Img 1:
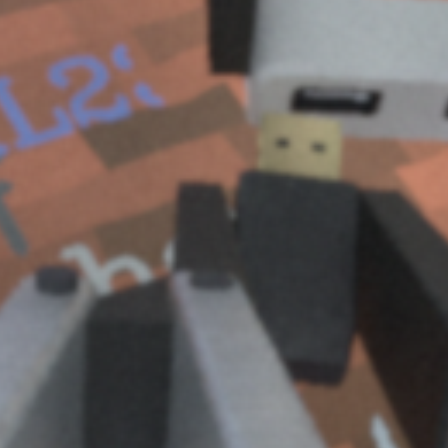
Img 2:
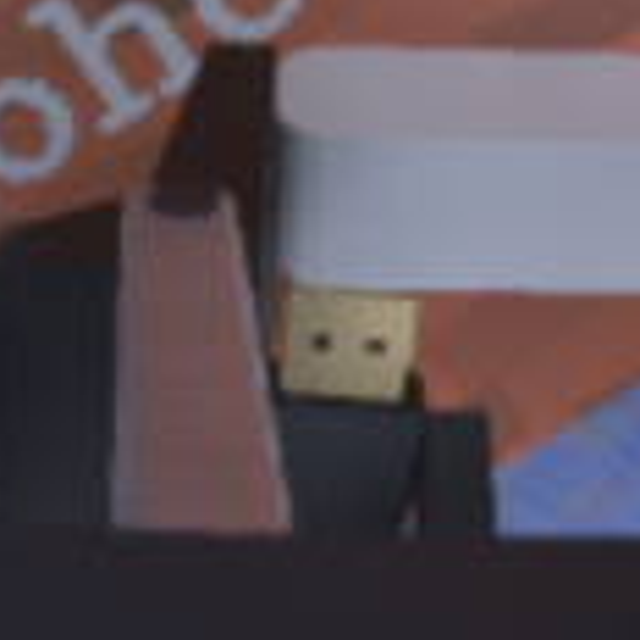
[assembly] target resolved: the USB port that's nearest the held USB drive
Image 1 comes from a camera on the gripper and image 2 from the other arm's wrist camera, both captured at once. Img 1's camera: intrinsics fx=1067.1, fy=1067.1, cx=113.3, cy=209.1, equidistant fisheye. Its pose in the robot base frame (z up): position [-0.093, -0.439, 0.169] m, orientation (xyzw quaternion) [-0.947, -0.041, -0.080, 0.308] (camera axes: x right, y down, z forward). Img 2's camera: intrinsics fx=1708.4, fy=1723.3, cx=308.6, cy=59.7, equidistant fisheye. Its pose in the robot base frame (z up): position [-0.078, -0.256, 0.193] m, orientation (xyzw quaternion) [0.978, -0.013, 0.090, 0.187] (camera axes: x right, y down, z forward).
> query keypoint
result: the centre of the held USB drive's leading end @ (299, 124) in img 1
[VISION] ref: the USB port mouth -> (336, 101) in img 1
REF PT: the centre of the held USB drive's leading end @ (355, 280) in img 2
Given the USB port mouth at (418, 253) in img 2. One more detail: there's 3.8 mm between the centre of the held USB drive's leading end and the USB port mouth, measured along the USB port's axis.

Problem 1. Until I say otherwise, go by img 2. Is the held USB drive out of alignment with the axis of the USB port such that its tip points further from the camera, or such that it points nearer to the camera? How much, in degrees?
2° further
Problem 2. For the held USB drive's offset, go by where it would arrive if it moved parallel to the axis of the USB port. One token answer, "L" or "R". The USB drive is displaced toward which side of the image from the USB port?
L
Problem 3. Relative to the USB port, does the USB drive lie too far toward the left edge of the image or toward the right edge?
It lies too far toward the left edge.
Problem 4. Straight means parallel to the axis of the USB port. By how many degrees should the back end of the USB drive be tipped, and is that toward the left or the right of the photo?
5°, toward the right.
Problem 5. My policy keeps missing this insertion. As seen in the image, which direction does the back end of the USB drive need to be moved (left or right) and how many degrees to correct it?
Right, 5 degrees
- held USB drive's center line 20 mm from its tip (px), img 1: (294, 236)
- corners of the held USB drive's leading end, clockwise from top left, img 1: (262, 109), (341, 120), (336, 138), (258, 128)
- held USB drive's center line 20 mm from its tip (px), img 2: (329, 448)
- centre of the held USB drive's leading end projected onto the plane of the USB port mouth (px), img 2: (357, 246)
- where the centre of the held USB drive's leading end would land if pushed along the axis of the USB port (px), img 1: (298, 104)
